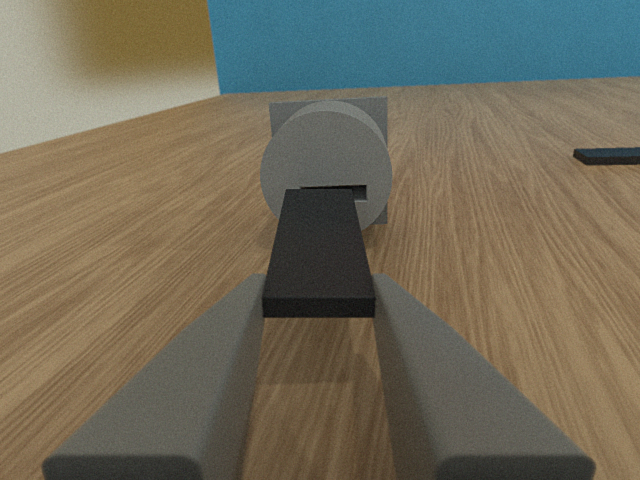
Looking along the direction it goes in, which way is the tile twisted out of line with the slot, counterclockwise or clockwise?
It's twisted 3° clockwise out of line.

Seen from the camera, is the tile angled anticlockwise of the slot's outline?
No

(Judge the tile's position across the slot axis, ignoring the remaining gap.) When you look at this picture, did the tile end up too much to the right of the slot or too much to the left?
left

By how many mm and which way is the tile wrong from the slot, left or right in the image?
6.1 mm left

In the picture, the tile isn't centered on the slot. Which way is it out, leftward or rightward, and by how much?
Leftward, 6.1 mm

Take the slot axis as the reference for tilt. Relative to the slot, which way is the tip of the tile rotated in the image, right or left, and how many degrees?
Left, 4 degrees

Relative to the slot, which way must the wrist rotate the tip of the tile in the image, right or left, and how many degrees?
Right, 4 degrees
